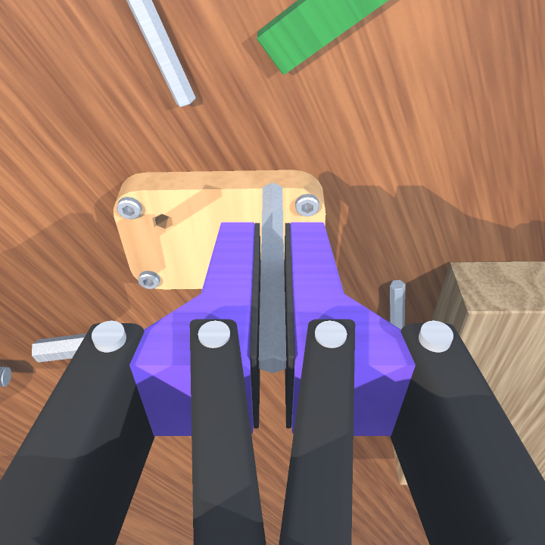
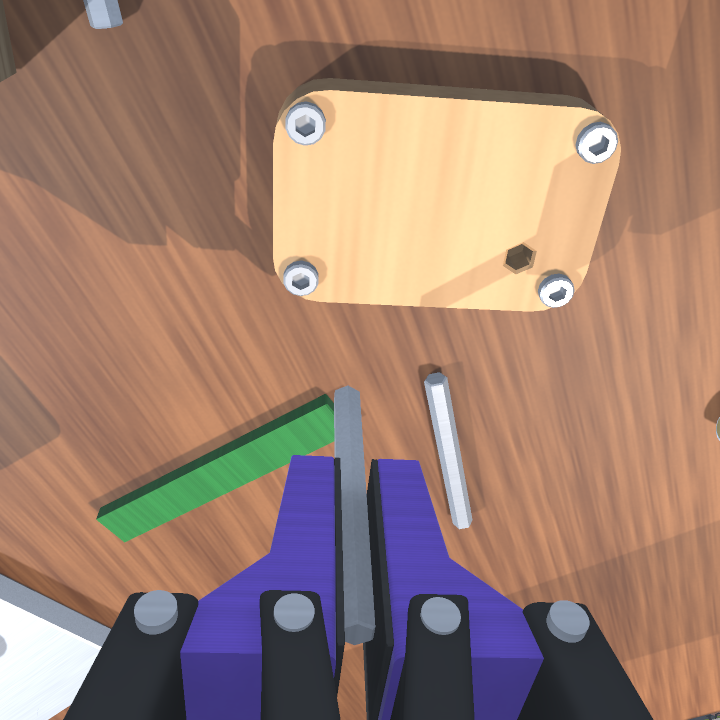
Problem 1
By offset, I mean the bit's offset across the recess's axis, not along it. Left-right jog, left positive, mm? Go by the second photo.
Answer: -38.3 mm
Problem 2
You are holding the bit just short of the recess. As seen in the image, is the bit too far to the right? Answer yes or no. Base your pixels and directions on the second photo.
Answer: No
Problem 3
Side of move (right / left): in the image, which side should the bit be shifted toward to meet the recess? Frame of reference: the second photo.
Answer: Right
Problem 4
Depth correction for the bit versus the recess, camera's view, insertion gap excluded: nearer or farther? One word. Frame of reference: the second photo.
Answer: nearer
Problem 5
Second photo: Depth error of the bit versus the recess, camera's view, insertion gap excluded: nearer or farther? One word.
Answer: farther
